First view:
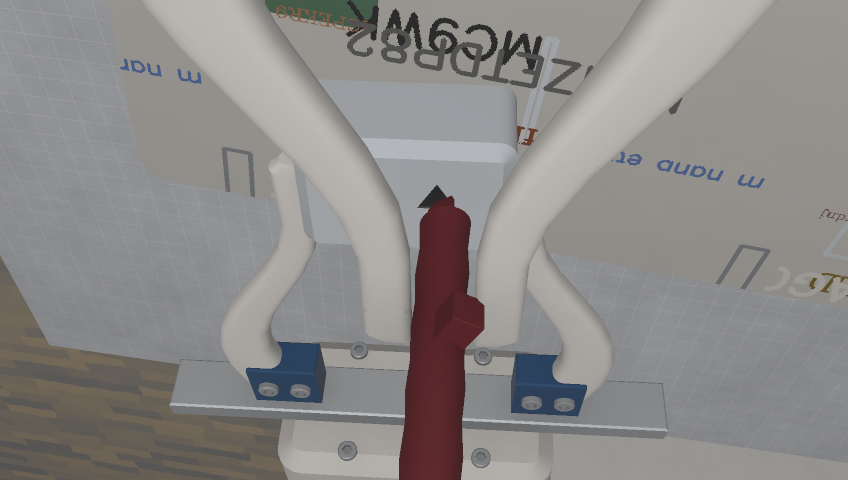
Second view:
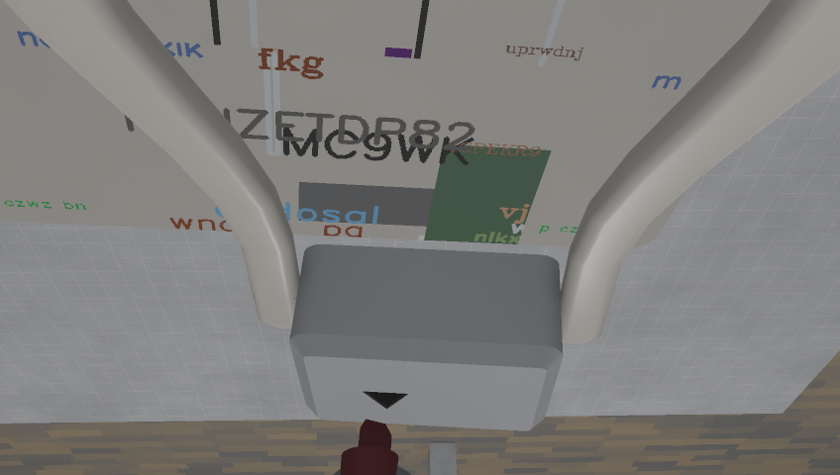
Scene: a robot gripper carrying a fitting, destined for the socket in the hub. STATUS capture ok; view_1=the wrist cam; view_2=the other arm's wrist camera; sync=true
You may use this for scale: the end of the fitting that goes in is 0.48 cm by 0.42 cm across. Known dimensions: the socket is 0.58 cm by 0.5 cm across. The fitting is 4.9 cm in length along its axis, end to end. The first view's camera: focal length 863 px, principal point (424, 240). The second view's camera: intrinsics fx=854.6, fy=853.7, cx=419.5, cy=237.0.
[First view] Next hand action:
Roll the fitting 26.7 degrees counterclockwise, as seen from its back end. Move the fitting 1.6 mm left and 2.7 mm away from the camera. Then guide it straight in.
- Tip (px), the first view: (446, 202)
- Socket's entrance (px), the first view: (436, 200)
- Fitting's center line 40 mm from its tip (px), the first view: (432, 429)
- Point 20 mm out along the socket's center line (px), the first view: (429, 299)
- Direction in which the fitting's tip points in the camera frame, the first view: [0.06, -0.75, 0.66]
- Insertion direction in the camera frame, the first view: [0.06, -0.75, 0.66]
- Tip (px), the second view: (373, 423)
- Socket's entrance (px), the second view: (385, 398)
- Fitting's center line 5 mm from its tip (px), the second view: (369, 457)
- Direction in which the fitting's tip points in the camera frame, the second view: [0.06, -0.82, 0.57]
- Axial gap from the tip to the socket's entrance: 2.7 mm
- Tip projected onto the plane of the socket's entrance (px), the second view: (374, 405)
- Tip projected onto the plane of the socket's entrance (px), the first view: (447, 189)
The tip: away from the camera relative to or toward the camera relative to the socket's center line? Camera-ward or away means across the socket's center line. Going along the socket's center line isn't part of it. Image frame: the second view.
Away
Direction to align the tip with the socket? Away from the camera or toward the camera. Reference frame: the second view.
Toward
